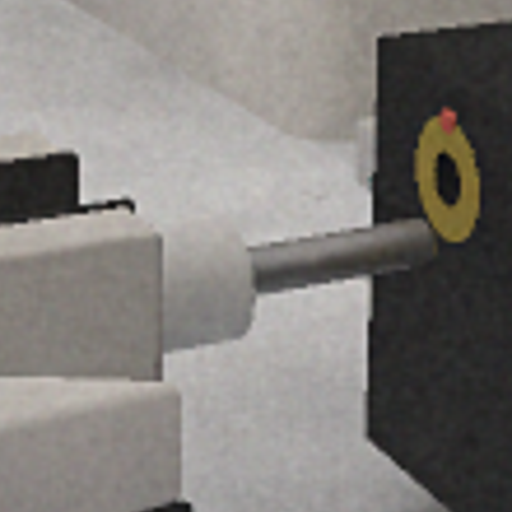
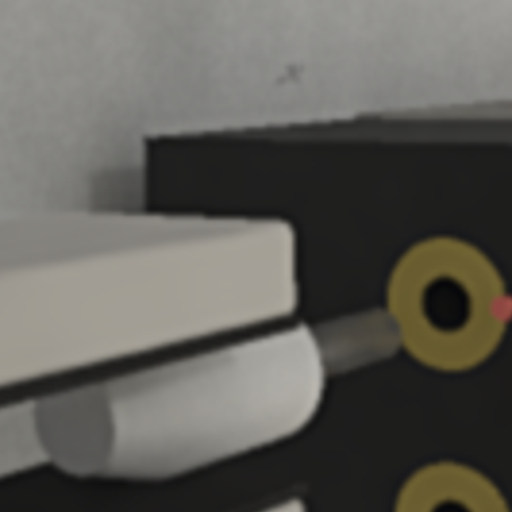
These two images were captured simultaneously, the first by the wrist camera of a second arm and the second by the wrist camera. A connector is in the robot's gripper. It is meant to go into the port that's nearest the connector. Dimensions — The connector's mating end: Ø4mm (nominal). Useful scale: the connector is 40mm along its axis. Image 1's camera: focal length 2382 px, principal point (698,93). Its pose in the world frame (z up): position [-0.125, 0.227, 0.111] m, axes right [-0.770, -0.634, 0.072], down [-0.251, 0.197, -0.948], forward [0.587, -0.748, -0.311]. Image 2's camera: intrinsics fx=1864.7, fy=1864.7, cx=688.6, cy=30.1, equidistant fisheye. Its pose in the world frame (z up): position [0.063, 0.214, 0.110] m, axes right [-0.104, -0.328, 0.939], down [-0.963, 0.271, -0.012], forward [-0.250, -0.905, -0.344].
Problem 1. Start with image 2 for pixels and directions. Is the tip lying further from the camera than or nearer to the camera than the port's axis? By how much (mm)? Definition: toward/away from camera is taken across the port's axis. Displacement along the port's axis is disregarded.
further, 5 mm
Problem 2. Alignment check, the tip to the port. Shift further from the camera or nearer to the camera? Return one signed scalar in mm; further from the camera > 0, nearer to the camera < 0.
-5
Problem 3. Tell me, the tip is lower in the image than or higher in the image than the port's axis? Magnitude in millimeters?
lower, 1 mm
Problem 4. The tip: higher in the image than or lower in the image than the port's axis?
lower
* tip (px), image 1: (428,240)
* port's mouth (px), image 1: (447,179)
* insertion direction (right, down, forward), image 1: [0.82, -0.12, 0.56]
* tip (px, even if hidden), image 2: (383,332)
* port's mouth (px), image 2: (446,304)
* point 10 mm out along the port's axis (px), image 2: (385,322)
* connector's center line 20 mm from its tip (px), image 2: (246,373)
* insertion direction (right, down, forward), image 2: [0.34, 0.00, 0.94]
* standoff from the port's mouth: 3 mm
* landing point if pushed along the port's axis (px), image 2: (400,327)
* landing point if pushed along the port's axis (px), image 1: (457,235)
